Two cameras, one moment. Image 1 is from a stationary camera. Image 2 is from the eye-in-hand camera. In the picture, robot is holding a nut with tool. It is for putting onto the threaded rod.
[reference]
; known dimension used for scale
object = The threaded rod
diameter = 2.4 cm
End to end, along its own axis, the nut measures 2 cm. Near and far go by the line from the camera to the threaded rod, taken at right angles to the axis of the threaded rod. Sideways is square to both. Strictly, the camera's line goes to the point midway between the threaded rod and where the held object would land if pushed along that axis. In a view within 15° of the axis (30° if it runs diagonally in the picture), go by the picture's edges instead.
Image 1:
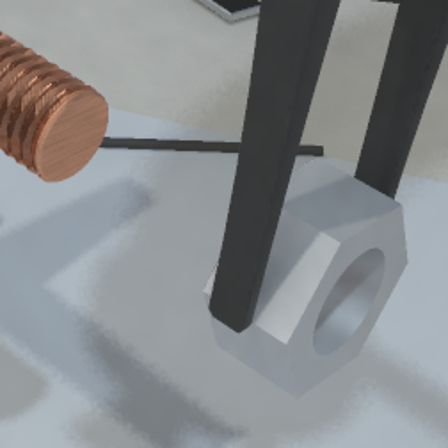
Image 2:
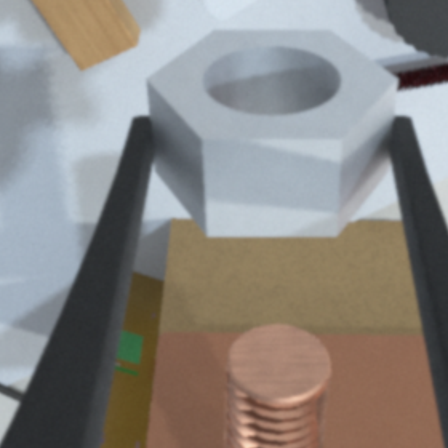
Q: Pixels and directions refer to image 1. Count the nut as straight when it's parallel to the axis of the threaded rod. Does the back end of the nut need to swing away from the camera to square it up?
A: No
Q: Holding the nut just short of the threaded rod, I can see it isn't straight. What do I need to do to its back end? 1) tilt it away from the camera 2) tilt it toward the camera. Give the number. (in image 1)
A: 2
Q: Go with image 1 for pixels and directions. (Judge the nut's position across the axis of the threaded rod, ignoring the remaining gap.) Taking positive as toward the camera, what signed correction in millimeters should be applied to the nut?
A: +3.0 mm
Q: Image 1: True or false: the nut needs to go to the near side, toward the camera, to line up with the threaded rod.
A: True
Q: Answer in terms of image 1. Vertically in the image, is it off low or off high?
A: High
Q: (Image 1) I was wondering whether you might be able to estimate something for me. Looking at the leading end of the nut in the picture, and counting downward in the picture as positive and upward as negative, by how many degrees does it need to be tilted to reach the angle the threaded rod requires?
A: -2°
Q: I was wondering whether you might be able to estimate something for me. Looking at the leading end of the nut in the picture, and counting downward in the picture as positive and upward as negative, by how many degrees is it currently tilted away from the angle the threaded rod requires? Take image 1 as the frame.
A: +2°
